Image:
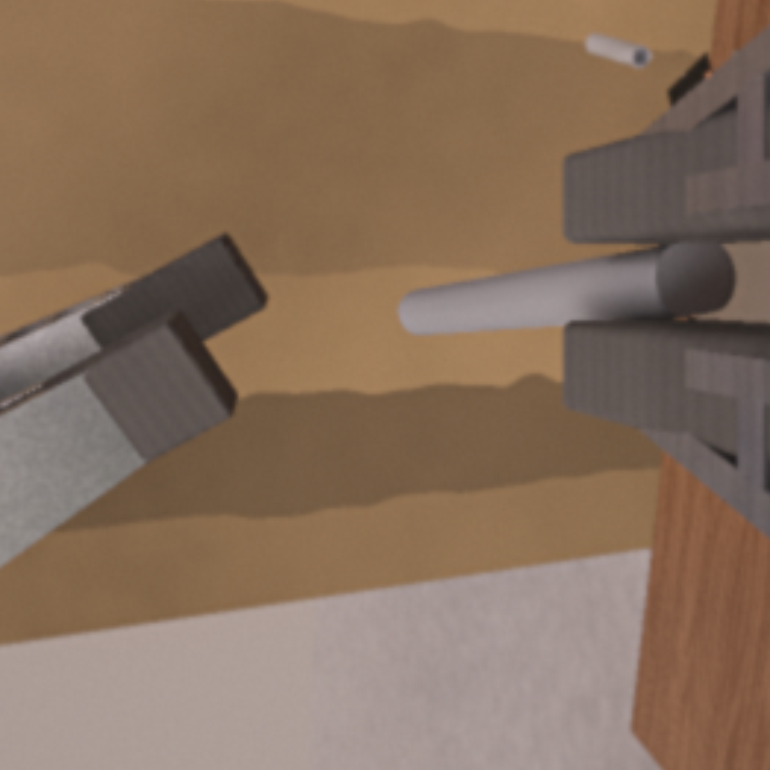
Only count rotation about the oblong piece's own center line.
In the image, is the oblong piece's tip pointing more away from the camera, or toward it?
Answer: away
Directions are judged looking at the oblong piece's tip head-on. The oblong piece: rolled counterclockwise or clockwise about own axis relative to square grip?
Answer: clockwise
